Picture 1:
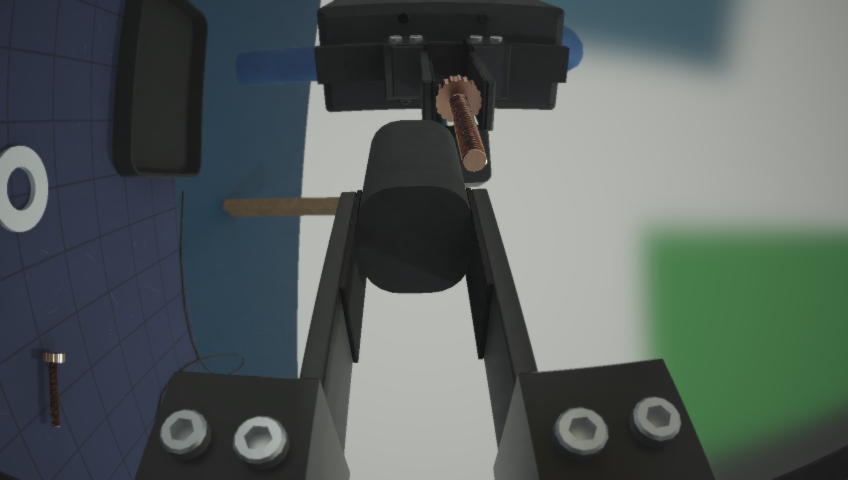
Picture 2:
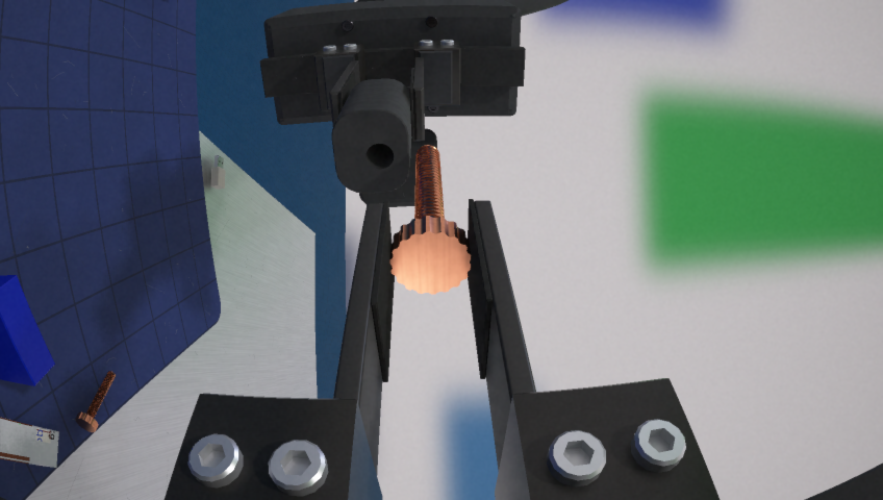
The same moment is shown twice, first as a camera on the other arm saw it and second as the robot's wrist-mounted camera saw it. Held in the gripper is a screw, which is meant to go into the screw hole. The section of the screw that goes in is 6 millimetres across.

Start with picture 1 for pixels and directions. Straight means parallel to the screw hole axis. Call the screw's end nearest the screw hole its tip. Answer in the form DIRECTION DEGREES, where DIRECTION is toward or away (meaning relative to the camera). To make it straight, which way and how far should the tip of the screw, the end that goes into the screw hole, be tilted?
toward 3

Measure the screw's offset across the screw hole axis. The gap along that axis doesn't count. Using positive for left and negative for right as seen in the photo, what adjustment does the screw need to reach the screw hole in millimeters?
+11.7 mm

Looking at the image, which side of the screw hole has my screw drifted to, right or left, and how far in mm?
Right, 11.7 mm

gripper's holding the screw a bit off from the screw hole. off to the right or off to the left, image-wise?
to the right
